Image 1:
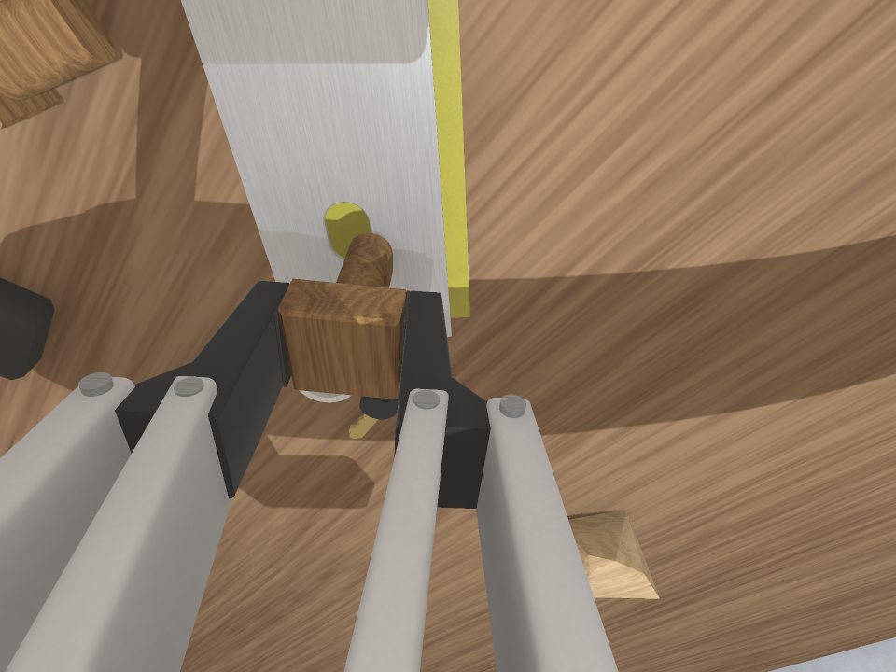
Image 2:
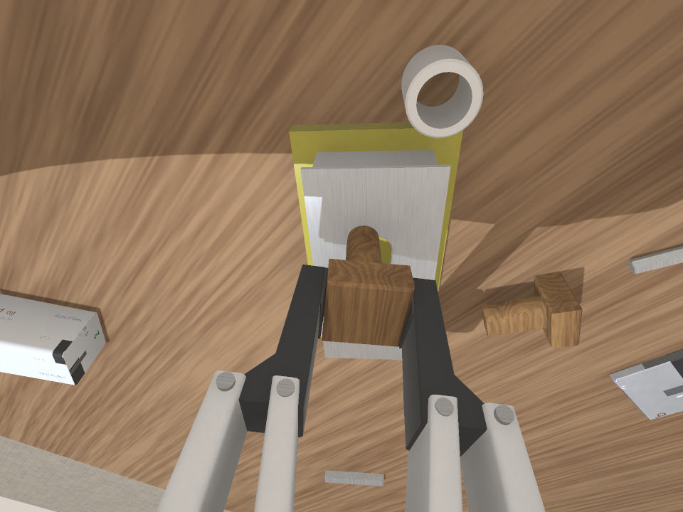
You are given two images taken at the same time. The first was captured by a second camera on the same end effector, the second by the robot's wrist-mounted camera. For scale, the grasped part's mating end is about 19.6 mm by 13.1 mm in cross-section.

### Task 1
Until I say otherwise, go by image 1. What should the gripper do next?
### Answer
Swing the grasped part's rear end 4° closer to the camera, pivoting on its leading end. Roll it 8° counterclockwise, as seen from its rear end. Move the grasped part 8.5 mm left and 4.9 mm closer to the camera. Then slide it straight in.
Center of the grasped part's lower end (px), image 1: [371, 260]
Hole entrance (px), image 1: [349, 234]
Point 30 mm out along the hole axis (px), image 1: [330, 290]
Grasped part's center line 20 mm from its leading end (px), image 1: [359, 301]
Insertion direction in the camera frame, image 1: [0.00, -0.63, 0.77]
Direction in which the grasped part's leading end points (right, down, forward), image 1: [0.05, -0.68, 0.73]
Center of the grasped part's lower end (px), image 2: [362, 245]
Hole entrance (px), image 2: [376, 255]
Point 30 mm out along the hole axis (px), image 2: [376, 305]
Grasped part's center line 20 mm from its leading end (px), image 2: [363, 274]
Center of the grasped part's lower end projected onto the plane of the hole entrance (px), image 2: [362, 241]
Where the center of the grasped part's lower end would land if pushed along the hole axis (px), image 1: [372, 256]
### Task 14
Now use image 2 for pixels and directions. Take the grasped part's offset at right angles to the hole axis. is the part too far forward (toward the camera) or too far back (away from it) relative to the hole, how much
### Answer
too far forward, 7.8 mm
